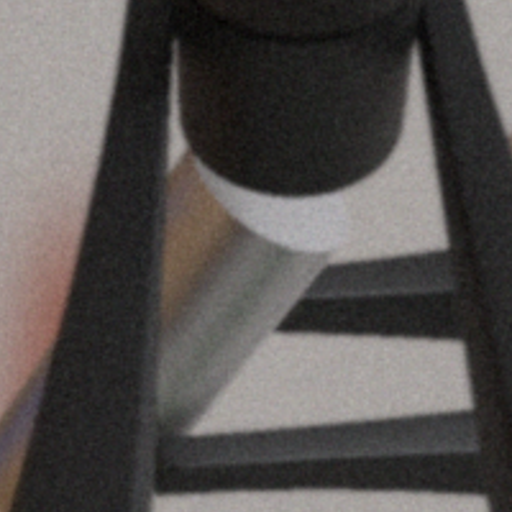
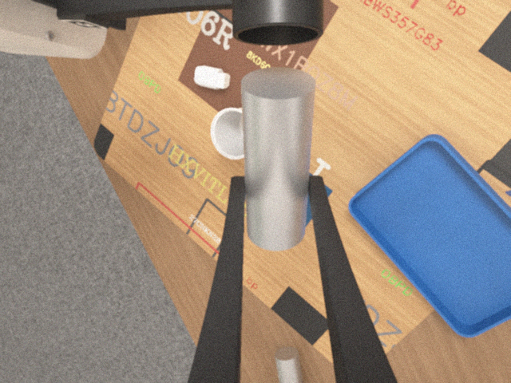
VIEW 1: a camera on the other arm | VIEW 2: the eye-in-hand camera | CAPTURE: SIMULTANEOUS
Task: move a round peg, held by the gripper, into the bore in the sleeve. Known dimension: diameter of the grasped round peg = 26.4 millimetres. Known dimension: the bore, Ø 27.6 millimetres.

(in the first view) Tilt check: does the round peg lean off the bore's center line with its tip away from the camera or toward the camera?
Away
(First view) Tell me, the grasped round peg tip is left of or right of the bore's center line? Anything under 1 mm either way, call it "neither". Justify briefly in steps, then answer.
Tip at [272, 183], bore at [290, 110]
Gap along the axis ≈ 15.2 mm
Pushed straight in, it lands at [274, 114]
Its miss has a component of 16.2 px left
Scale that way ≈ 7.25 px/mm
Offset = 16.2 / 7.25 = 2.2 mm
Final answer: Left
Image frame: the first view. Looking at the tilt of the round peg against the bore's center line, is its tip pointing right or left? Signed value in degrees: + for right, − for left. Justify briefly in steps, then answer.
Tip at [272, 183]
30 mm back along its center line: [172, 317]
If it were straight, that would be at [268, 300]
The difference has a component of 92.5 px left
At about 6.35 px/mm, that's 92.5 / 6.35 = 14.6 mm
Its rear end leans asin(14.6 / 30) = 29° that way, so its tip points right
Final answer: 29
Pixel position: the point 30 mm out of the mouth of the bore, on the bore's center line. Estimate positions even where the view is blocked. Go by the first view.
[284, 239]
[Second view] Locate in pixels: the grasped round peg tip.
[278, 82]
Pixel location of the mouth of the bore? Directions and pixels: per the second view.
[277, 36]
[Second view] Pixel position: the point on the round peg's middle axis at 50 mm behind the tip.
[276, 192]
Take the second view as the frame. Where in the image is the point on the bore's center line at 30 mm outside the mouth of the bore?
[278, 124]
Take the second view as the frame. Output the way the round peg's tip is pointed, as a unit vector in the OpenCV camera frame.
[-0.02, -0.78, -0.62]
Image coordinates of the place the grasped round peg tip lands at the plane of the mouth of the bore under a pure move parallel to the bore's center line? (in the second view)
[277, 37]
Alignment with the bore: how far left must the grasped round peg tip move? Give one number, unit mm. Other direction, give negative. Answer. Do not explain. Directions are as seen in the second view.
0.1
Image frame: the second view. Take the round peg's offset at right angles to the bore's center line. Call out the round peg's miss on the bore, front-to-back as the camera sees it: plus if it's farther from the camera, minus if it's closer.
+2.4 mm
